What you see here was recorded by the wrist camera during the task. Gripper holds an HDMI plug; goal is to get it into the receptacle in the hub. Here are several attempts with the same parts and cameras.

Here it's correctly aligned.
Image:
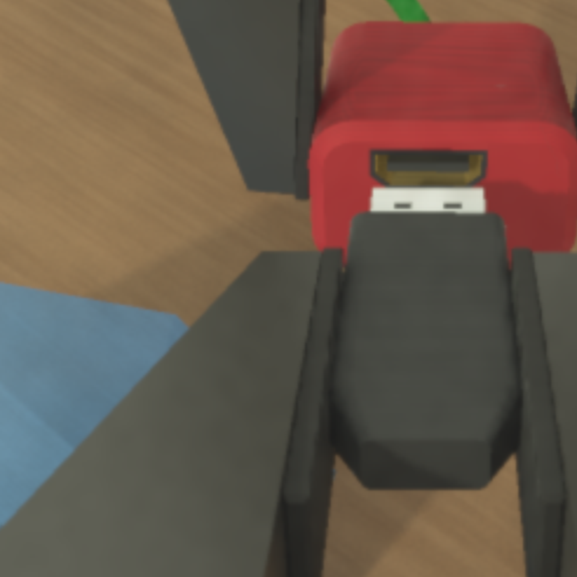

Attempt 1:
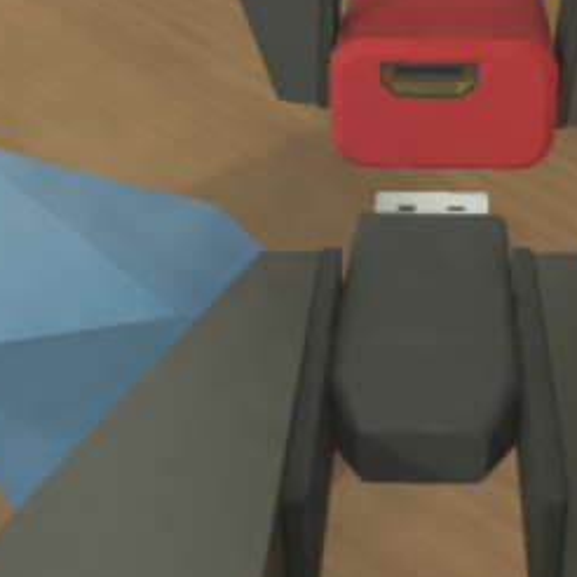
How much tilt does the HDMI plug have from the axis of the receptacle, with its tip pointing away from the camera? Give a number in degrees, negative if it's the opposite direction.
2

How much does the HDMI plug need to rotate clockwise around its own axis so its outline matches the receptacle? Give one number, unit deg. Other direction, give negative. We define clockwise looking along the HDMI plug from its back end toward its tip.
0

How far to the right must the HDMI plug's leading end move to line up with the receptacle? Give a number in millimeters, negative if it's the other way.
-1.4

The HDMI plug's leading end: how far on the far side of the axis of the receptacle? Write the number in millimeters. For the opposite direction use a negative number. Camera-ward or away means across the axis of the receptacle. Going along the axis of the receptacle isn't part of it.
-0.7

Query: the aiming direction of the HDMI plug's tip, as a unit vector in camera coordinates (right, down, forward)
[0.00, -0.39, 0.92]

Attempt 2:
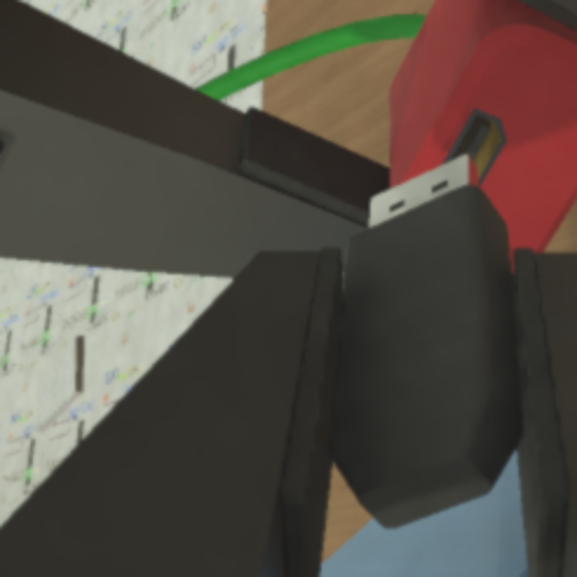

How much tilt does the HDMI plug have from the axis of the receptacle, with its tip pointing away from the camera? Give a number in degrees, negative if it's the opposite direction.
-6

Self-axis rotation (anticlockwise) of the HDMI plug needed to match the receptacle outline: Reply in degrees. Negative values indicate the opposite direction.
34

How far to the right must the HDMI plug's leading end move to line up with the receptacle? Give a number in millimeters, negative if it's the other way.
5.7

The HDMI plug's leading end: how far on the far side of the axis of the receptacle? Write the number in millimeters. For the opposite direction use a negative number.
-3.4

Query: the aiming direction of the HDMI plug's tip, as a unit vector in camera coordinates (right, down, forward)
[-0.02, -0.53, 0.85]

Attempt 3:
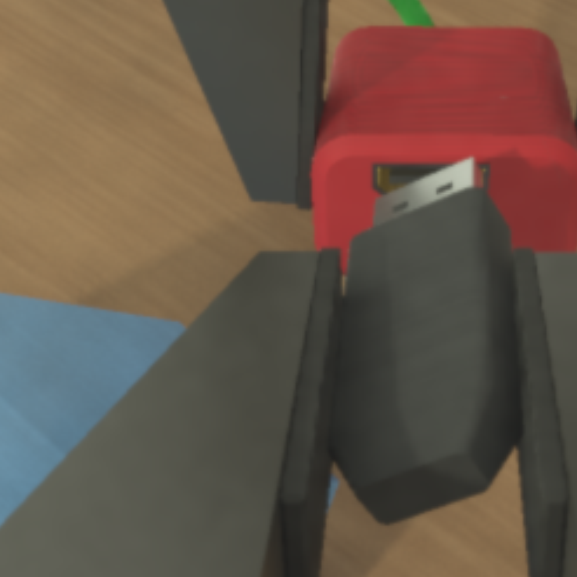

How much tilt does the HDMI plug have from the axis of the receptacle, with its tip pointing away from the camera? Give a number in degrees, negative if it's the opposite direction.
-5

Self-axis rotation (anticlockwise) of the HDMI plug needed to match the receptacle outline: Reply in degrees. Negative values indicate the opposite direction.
-29

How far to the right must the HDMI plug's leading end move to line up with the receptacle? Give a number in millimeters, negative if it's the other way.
-0.2

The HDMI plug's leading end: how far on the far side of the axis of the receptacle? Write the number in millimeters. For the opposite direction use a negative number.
-4.2

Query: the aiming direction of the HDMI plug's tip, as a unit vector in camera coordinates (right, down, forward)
[0.00, -0.51, 0.86]

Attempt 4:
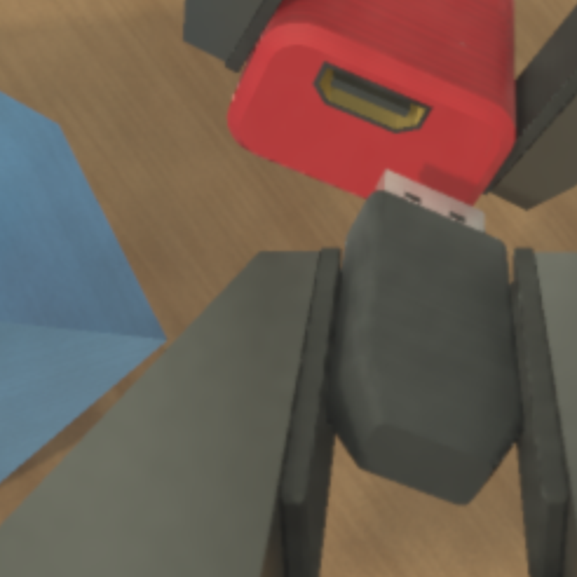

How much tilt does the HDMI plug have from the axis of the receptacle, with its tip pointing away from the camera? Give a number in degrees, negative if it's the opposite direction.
9

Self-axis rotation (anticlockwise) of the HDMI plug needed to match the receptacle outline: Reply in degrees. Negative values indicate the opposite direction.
1

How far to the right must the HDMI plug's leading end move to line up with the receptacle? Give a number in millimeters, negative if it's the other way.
-9.3

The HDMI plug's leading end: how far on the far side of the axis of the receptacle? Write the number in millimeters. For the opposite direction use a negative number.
6.2

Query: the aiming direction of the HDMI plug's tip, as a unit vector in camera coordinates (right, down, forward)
[-0.02, -0.41, 0.91]

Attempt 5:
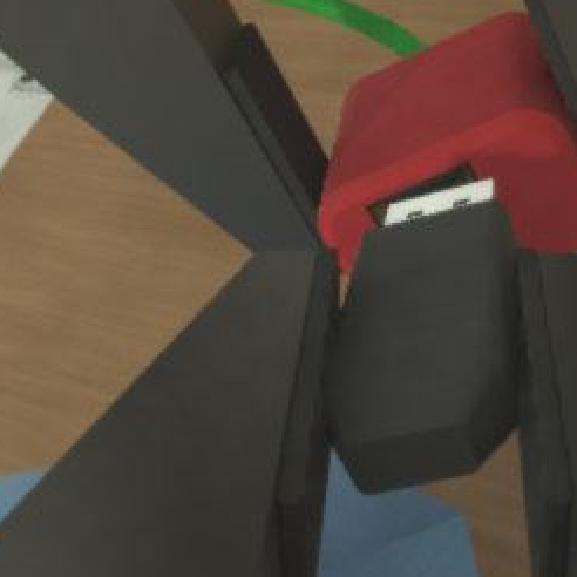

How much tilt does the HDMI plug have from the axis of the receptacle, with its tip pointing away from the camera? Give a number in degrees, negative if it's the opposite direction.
1

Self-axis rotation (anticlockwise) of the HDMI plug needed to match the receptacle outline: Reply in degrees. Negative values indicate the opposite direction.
8

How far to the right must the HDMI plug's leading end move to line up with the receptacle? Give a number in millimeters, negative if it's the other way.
-2.6

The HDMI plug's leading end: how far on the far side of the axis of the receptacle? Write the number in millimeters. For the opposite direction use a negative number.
-3.8

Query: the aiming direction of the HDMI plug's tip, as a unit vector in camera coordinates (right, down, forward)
[0.07, -0.40, 0.92]
